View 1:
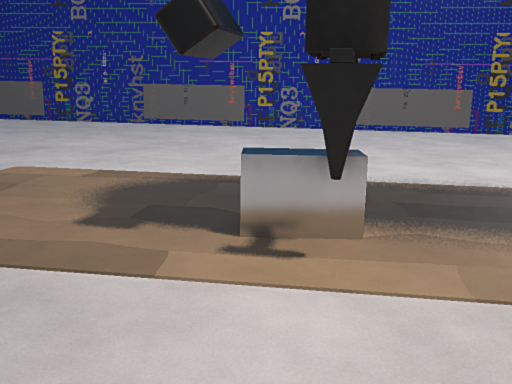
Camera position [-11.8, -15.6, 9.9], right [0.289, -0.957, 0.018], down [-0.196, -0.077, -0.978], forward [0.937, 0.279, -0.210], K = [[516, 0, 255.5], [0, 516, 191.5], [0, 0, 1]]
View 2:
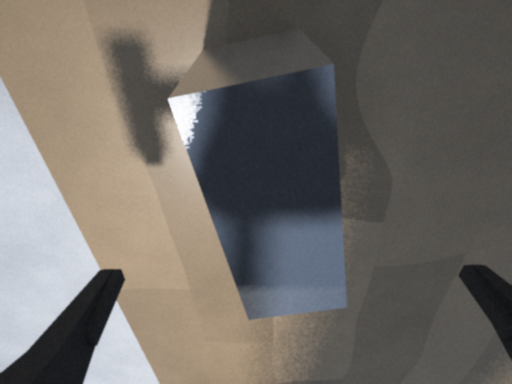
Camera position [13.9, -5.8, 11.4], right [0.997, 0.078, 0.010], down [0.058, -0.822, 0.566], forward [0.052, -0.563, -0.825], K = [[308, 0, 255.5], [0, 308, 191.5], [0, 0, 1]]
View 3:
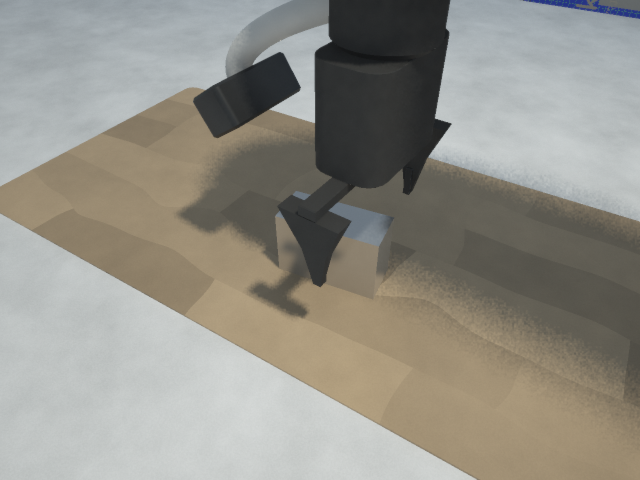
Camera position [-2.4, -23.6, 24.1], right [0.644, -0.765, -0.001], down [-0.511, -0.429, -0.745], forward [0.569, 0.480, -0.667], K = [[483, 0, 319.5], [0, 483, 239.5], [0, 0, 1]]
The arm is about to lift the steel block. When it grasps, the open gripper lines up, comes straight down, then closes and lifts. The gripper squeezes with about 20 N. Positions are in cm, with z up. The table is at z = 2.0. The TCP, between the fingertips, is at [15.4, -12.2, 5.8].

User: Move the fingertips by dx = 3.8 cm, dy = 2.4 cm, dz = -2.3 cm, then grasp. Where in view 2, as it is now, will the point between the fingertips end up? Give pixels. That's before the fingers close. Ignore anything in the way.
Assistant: [422, 162]

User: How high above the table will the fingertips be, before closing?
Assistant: 1.5 cm

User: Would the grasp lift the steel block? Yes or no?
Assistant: No

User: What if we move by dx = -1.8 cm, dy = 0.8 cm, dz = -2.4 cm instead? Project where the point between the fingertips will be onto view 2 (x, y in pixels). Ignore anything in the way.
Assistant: [230, 191]

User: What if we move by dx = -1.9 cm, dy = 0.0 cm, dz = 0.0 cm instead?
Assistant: [220, 268]

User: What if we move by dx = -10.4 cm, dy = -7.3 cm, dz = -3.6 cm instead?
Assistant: [48, 305]
